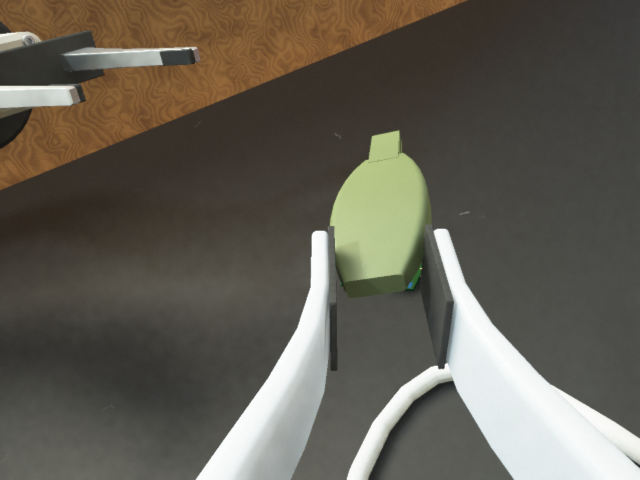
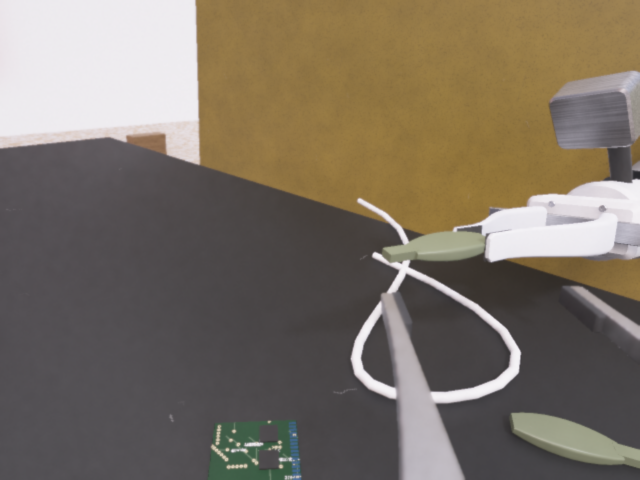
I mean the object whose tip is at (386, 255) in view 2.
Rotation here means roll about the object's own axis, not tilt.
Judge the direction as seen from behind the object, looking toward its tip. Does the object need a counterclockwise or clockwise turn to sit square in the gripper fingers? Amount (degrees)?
clockwise, 14°

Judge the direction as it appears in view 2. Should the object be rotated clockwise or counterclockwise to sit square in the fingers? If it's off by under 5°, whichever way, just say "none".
counterclockwise
